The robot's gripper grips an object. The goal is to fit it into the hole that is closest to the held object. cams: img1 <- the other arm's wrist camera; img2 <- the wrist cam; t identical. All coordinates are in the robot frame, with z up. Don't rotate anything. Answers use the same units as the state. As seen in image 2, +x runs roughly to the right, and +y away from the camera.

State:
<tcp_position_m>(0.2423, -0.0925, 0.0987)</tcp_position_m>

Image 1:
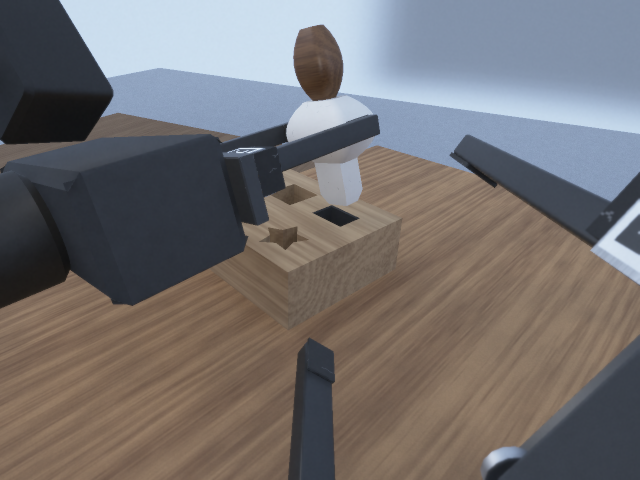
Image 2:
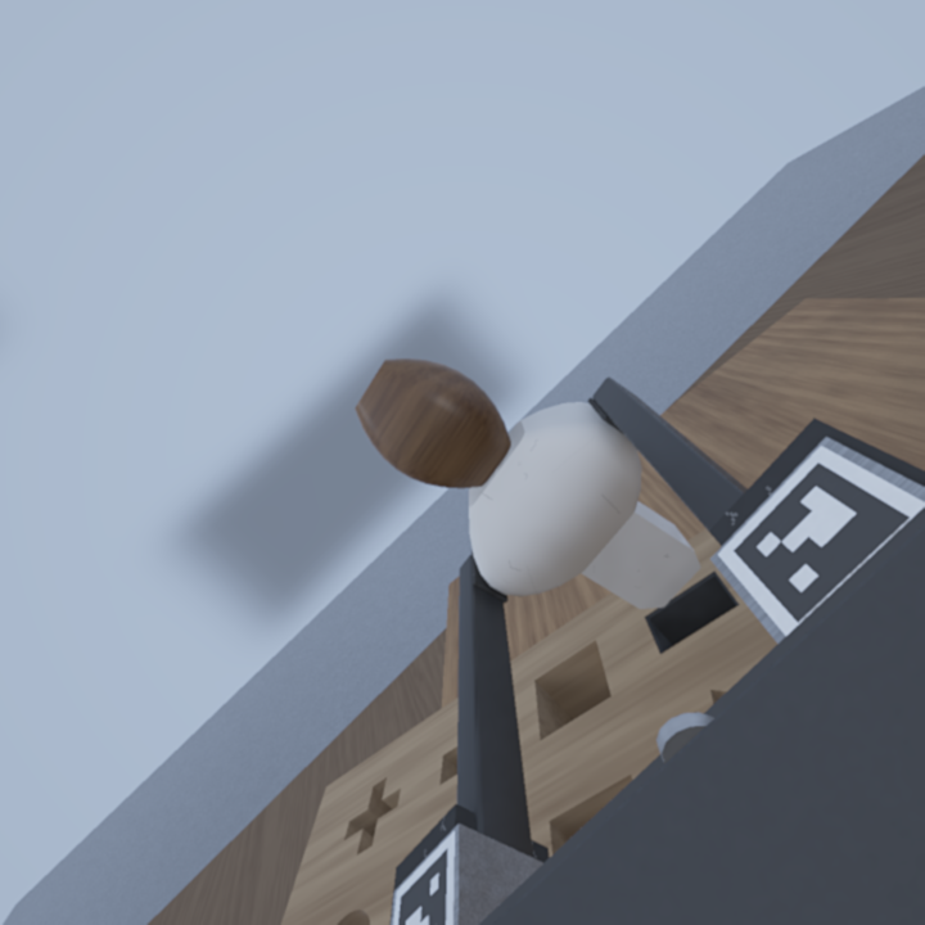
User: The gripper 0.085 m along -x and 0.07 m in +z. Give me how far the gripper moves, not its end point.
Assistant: (-0.0850, 0.0000, 0.0700)
